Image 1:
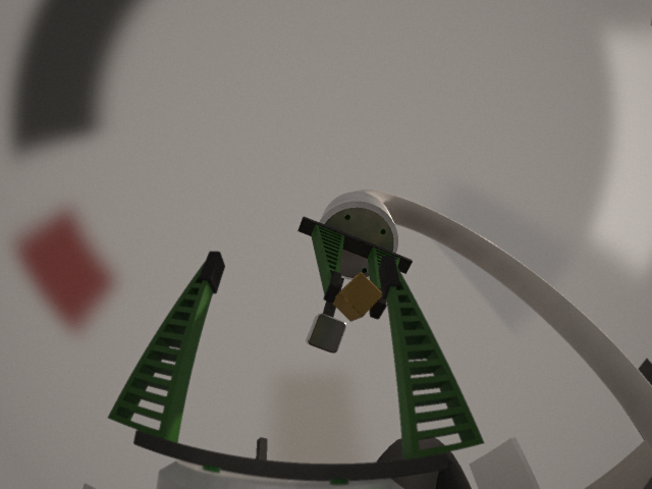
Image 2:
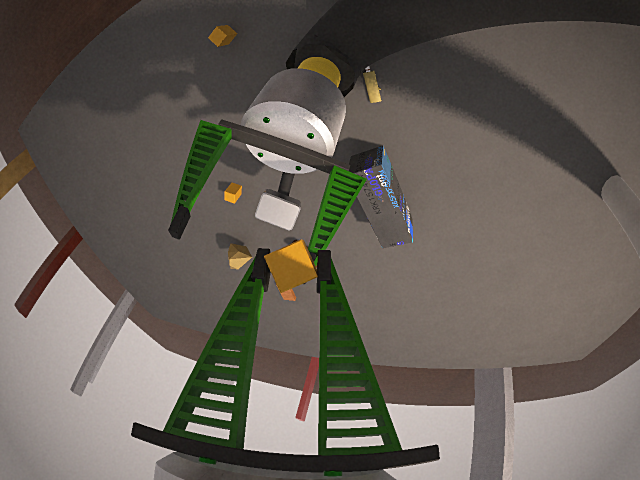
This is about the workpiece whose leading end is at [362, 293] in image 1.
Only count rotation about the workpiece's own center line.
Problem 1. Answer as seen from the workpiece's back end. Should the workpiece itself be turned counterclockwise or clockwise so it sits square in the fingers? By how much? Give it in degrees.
clockwise, 25 deg

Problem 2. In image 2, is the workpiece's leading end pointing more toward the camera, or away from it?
away

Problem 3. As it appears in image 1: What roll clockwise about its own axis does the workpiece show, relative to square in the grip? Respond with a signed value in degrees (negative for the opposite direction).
+25

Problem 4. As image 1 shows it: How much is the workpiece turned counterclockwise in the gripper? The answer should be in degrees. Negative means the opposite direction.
-25

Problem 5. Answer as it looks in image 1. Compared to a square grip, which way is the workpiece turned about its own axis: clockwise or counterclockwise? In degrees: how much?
clockwise, 25 deg
